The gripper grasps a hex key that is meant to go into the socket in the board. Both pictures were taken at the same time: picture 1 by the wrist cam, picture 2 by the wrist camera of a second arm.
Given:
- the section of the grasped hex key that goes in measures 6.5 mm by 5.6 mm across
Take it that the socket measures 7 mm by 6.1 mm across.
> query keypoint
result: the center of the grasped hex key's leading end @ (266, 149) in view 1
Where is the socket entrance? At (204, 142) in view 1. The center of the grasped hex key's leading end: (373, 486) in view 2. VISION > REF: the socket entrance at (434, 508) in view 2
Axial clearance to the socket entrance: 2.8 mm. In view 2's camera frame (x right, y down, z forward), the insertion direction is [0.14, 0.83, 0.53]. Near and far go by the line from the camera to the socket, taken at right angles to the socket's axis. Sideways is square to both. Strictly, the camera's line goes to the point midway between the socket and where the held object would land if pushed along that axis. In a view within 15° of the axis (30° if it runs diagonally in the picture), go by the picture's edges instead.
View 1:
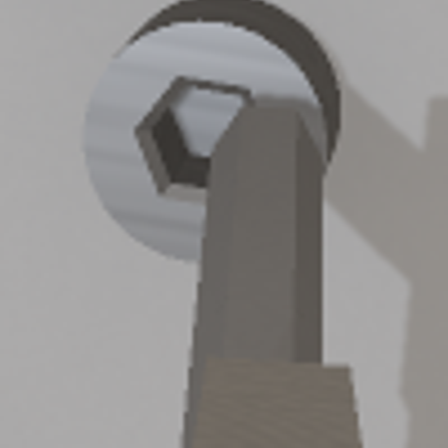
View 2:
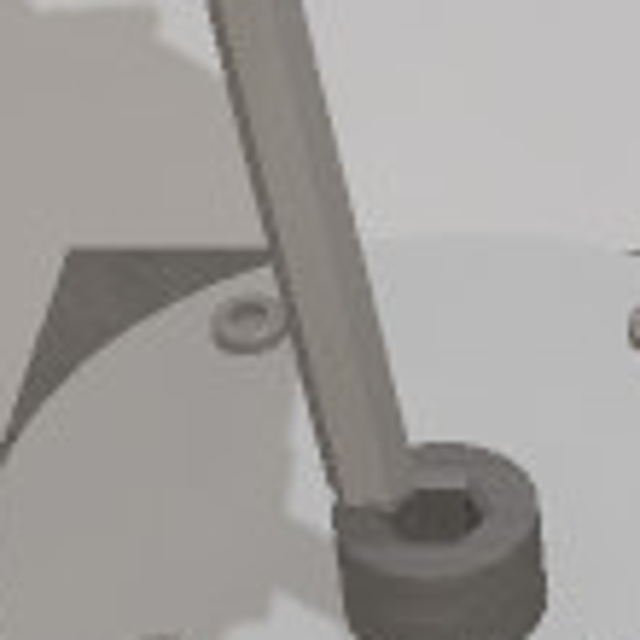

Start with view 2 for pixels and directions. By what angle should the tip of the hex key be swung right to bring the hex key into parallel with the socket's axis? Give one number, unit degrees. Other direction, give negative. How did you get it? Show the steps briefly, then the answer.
Tip at (373, 486)
30 mm back along its center line: (283, 121)
If it were straight, that would be at (329, 143)
The difference has a component of 44.1 px left
At about 14.79 px/mm, that's 44.1 / 14.79 = 3.0 mm
Its back end leans asin(3.0 / 30) = 6° that way, so its tip points right
So: -6
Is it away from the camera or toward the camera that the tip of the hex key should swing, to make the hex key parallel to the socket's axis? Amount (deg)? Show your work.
Tip at (373, 486)
30 mm back along its center line: (283, 121)
If it were straight, that would be at (329, 143)
The difference has a component of 32.7 px away from the camera
At about 8.26 px/mm, that's 32.7 / 8.26 = 4.0 mm
Its back end leans asin(4.0 / 30) = 8° that way, so its tip points toward the camera
So: 8 degrees away
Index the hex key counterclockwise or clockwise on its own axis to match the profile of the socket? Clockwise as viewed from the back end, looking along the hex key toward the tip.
clockwise
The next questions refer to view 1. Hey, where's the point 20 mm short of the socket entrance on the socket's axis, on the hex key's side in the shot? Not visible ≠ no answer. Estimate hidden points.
(147, 238)
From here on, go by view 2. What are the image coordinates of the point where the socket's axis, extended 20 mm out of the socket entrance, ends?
(409, 286)
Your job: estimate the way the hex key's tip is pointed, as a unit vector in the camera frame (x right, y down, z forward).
[0.24, 0.88, 0.41]
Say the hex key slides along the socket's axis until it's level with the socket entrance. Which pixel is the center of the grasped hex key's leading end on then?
(377, 516)
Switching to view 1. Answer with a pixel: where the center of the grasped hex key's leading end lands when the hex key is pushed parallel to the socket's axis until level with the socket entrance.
(272, 137)
